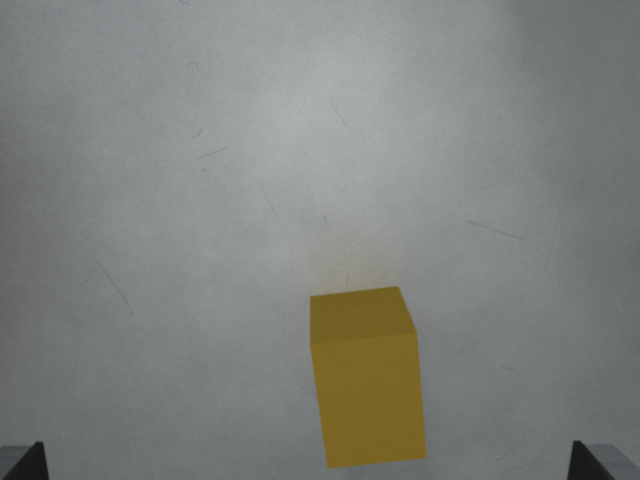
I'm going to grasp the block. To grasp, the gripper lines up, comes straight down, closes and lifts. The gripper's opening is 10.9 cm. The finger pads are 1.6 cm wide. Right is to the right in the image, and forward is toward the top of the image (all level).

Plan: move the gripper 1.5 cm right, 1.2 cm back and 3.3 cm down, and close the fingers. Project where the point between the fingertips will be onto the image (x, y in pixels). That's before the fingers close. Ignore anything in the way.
(366, 424)

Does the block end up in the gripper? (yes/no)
no

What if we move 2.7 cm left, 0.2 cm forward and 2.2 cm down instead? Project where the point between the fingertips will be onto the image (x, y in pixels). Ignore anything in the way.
(200, 402)

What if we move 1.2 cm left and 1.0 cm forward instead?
(250, 431)

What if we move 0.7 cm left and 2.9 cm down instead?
(285, 394)
